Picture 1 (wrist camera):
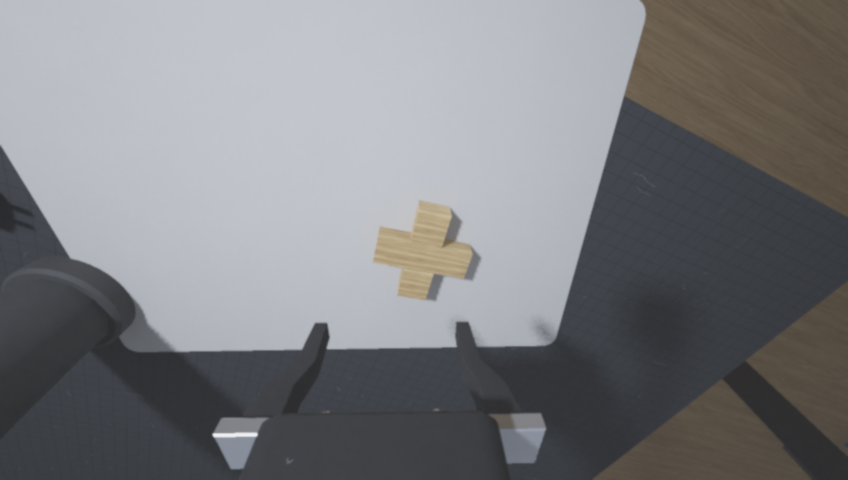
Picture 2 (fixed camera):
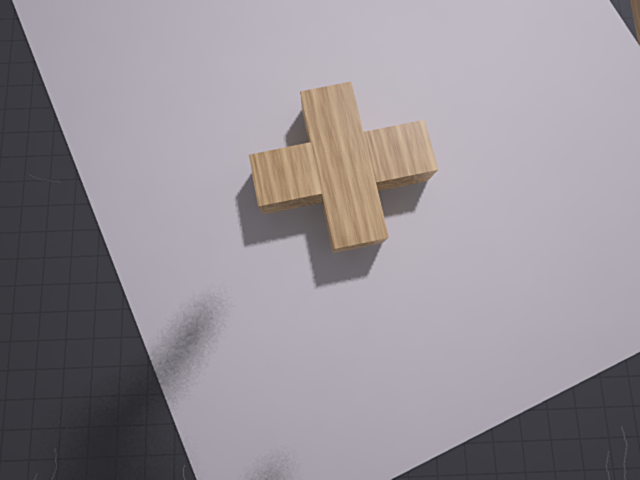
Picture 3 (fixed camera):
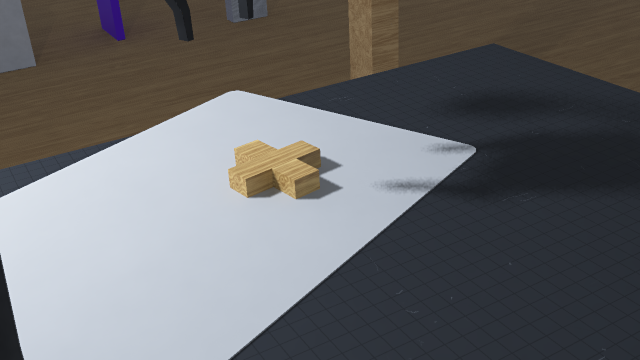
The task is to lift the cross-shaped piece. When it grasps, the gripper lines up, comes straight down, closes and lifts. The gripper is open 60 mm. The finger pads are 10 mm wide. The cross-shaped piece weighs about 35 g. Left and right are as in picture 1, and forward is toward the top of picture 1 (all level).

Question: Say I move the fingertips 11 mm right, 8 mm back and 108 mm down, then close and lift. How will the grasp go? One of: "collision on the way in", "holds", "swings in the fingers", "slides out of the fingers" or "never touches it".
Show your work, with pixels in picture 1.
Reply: Open fingertips: (375, 234) and (453, 234)
Their height above the table: 21 mm
Way in: clear.
Between the pads: nothing. They close 4 mm short of it.
Answer: never touches it

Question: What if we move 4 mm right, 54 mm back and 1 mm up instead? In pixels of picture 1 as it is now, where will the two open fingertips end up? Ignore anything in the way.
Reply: (349, 403) and (458, 402)

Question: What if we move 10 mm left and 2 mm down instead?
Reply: (309, 327) and (434, 327)

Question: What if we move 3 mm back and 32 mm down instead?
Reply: (342, 292) and (449, 292)

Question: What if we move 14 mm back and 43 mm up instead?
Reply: (309, 438) and (465, 436)
